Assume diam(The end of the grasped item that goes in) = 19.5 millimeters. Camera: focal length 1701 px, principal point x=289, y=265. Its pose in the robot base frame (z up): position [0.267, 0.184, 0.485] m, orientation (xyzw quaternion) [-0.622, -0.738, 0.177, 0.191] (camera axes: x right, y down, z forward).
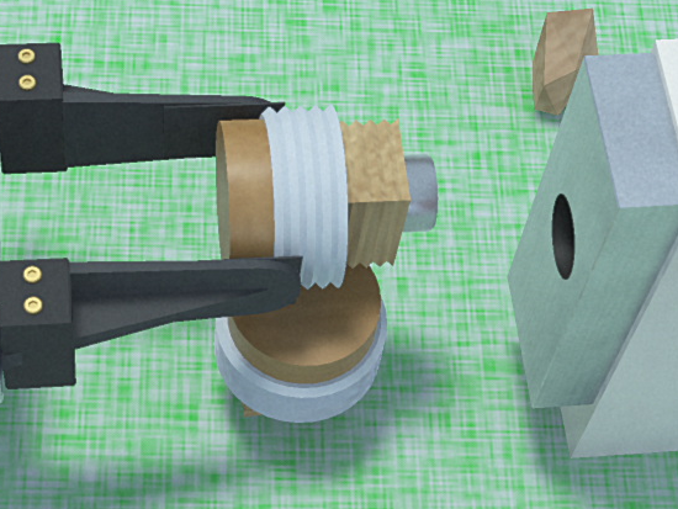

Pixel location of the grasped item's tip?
x=430, y=192
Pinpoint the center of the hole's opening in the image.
x=563, y=236
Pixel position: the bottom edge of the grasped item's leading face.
x=431, y=229
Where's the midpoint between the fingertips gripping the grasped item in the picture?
x=290, y=202
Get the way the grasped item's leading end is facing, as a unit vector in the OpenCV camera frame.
[0.99, -0.05, 0.11]
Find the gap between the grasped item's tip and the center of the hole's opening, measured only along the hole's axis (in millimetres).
28.2 mm
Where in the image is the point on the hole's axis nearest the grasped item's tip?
x=448, y=243
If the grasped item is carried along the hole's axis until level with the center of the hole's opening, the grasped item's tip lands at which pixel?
x=540, y=186
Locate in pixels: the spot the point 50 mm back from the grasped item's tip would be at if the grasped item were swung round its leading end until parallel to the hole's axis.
x=231, y=202
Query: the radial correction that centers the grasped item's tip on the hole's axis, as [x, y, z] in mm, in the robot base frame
[20.1, 5.2, 10.0]
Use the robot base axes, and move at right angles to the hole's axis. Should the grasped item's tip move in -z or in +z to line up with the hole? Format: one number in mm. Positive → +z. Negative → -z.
10.0
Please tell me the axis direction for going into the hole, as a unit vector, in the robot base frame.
[-0.25, 0.97, 0.00]
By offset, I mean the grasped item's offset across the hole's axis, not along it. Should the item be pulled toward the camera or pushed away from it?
pulled
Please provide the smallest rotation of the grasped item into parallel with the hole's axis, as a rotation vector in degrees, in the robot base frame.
[1, 0, 0]
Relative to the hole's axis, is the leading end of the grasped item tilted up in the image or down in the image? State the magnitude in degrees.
down, 1°
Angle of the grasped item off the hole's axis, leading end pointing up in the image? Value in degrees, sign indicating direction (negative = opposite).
-1
